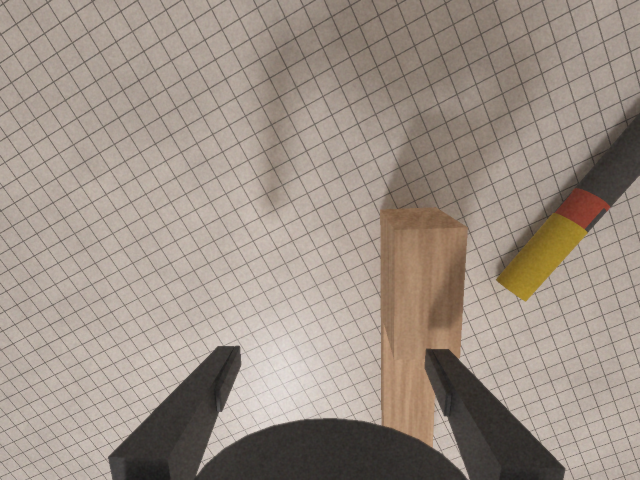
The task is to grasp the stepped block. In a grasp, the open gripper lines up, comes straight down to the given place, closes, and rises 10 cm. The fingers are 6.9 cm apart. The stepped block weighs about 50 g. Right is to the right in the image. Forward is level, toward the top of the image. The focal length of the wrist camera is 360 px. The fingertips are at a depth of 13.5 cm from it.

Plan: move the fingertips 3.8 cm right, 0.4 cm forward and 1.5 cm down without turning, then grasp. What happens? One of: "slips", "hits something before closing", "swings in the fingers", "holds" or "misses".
holds
